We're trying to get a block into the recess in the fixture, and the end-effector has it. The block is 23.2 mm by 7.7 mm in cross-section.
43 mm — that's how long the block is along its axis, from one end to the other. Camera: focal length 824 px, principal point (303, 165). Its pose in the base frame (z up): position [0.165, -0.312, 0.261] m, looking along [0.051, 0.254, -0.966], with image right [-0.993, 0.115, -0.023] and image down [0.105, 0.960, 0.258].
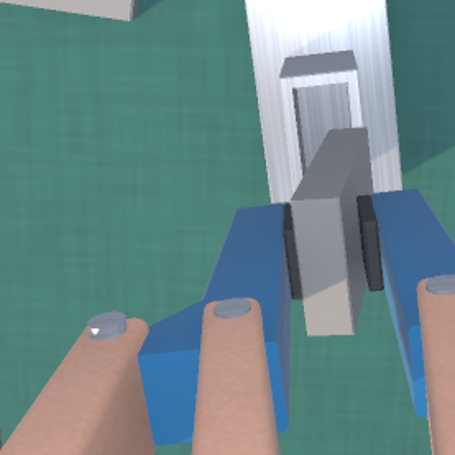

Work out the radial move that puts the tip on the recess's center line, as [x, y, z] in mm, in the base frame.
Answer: [5.8, 1.1, 0.0]

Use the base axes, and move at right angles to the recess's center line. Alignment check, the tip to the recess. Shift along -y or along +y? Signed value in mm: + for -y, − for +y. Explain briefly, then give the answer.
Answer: Move right ≈ -5.6 mm, along [-0.99, 0.11, 0.00]
Move down in the image ≈ 1.8 mm, along [0.11, 0.99, 0.00]
y: -5.6 × 0.11 + 1.8 × 0.99 = 1.2 mm
Answer: -1.2

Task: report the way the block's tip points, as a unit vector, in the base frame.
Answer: [-0.15, -0.03, -0.99]

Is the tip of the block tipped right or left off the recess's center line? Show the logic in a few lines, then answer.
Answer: Tip at (354, 182)
30 mm back along its center line: (334, 238)
If it were straight, that would be at (360, 231)
The difference has a component of 26.3 px left
At about 5.87 px/mm, that's 26.3 / 5.87 = 4.5 mm
Its back end leans asin(4.5 / 30) = 9° that way, so its tip points right
Answer: right

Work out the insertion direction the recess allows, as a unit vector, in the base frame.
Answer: [0.00, 0.00, -1.00]

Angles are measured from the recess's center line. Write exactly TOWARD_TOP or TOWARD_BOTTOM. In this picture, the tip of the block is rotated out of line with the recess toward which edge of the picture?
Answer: TOWARD_TOP

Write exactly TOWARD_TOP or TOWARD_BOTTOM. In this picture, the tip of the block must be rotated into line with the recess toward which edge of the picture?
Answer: TOWARD_BOTTOM

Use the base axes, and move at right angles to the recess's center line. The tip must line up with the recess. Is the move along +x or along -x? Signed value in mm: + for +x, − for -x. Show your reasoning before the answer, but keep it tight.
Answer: Move right ≈ -5.6 mm, along [-0.99, 0.11, 0.00]
Move down in the image ≈ 1.8 mm, along [0.11, 0.99, 0.00]
x: -5.6 × -0.99 + 1.8 × 0.11 = 5.7 mm
Answer: 5.7

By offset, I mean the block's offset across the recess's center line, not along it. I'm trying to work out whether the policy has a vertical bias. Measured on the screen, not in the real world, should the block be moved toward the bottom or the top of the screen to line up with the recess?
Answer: Bottom

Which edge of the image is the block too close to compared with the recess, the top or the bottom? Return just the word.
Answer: top

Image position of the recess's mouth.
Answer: (325, 141)

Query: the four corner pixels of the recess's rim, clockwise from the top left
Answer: (292, 88), (347, 82), (358, 193), (305, 199)

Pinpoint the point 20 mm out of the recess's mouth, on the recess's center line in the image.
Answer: (326, 161)

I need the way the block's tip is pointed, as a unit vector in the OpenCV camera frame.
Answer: [0.17, -0.30, 0.94]

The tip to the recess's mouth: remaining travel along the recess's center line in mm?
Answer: Can't tell exactly when looking along the axis: roughly 27 to 49 mm. A look from the side would settle it.

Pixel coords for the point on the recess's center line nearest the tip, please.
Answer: (326, 190)

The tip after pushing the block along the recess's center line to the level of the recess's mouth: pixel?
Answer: (347, 135)
